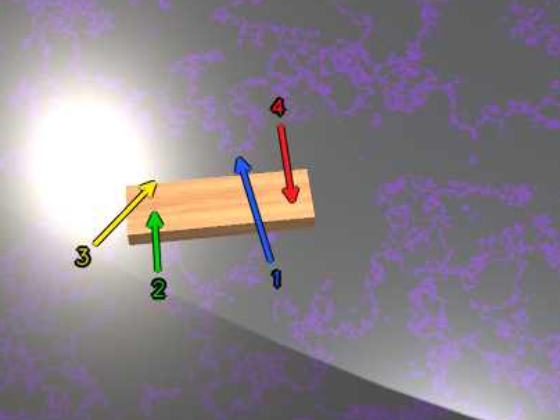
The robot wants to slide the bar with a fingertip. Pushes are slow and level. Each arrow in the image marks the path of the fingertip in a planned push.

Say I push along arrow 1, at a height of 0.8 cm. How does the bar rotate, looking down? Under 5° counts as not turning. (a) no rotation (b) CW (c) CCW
c
